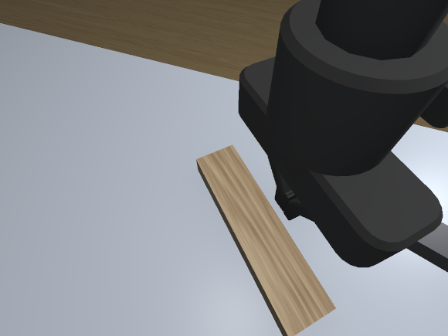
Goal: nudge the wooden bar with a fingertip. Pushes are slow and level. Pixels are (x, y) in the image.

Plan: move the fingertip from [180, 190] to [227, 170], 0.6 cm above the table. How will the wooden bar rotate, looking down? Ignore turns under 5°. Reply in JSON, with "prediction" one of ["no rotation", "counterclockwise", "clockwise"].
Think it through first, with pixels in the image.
In the image, it goes mostly right.
The center of mass is at [254, 226].
The push's line passes above the center of mass.
Pushing right, above the center of mass, turns it clockwise.
Answer: {"prediction": "clockwise"}
